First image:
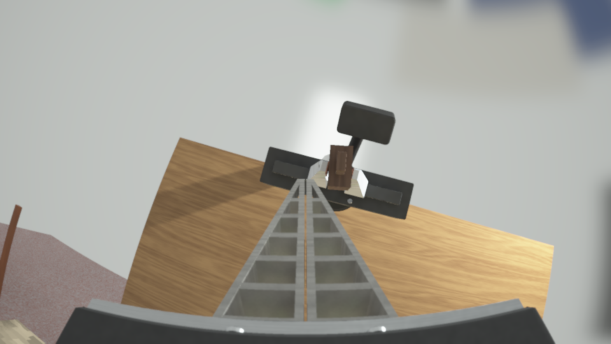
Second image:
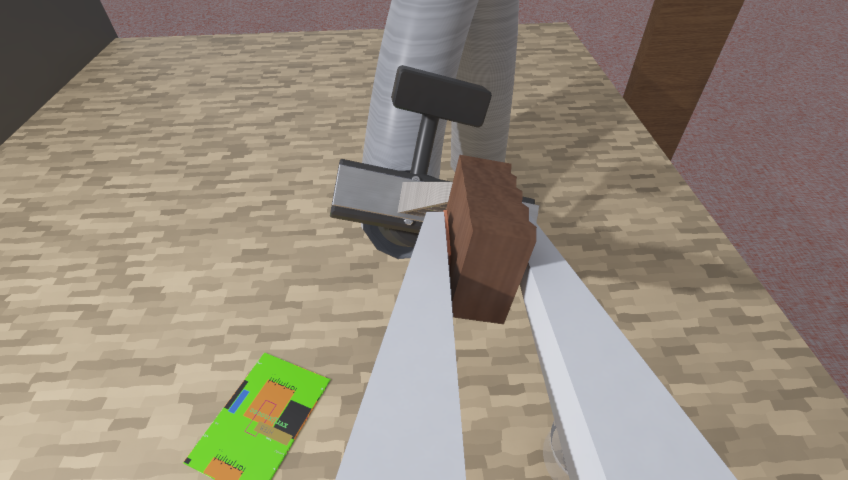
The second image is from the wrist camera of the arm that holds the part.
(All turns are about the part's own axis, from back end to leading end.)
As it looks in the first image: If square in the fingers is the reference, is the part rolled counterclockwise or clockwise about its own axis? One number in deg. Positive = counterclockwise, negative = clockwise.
11

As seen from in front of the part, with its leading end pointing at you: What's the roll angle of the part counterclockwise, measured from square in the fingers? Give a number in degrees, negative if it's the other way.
11
